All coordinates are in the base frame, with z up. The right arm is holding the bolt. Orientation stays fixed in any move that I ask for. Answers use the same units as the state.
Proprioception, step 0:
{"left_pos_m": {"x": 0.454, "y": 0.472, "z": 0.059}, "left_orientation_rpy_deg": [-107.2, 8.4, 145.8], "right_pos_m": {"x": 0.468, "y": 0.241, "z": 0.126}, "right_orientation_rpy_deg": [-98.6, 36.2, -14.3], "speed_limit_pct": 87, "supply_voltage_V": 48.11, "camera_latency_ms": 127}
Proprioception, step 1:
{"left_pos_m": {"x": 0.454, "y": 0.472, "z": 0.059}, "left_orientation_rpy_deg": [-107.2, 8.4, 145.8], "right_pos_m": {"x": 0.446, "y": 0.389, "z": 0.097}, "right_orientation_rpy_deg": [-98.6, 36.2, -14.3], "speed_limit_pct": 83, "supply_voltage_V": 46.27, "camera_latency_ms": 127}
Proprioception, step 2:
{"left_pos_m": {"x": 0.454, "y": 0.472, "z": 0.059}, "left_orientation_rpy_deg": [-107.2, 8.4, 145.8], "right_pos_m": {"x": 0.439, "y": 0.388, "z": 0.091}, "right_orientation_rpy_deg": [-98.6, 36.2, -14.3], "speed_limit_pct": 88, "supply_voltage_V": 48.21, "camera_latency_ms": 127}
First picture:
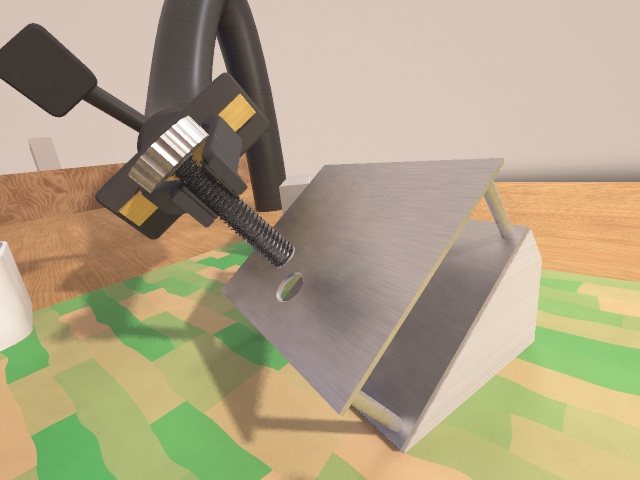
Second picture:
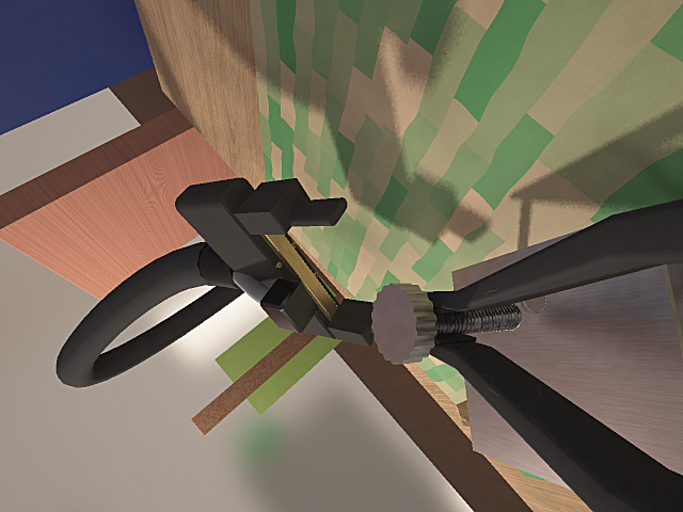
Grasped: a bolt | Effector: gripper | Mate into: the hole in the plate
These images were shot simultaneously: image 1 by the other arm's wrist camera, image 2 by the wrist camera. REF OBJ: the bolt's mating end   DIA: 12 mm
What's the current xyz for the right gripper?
{"x": 0.439, "y": 0.388, "z": 0.091}

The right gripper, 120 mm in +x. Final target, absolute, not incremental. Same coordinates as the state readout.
{"x": 0.559, "y": 0.388, "z": 0.091}
